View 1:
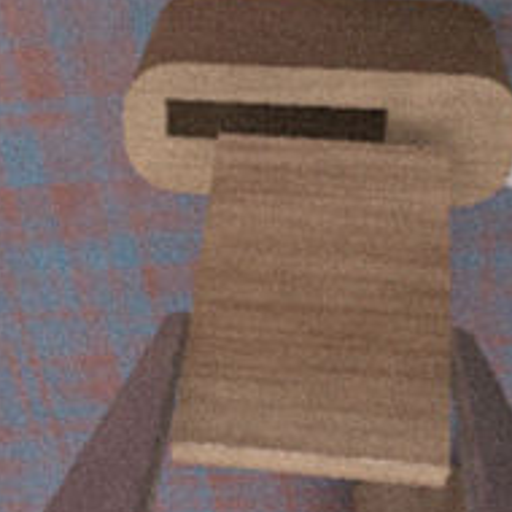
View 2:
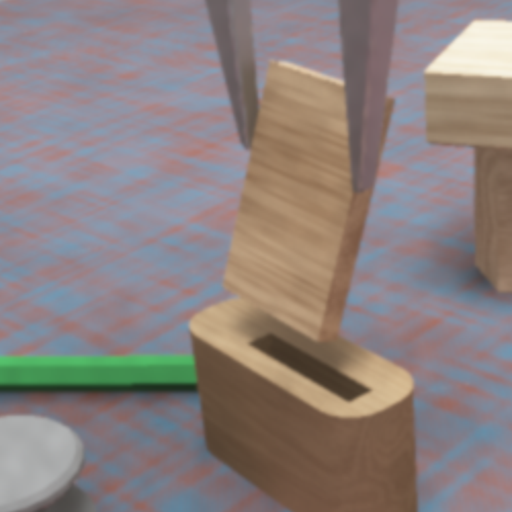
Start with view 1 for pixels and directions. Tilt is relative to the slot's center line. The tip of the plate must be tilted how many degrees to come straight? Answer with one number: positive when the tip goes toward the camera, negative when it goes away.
-21°
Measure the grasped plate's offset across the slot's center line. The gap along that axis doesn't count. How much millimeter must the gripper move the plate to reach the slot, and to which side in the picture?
10.0 mm to the left
